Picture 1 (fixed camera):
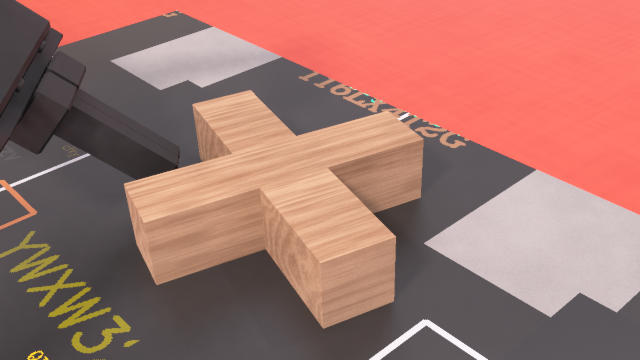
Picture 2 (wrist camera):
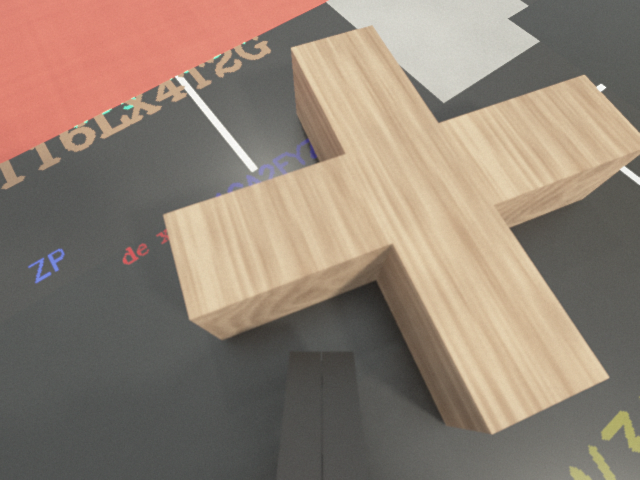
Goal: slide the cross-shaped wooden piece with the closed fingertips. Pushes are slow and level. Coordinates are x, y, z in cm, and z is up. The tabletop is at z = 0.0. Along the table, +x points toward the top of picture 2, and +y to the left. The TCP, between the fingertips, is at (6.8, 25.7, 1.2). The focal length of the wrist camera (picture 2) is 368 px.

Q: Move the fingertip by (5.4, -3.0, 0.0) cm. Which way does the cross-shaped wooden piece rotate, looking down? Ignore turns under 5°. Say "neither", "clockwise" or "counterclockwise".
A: neither
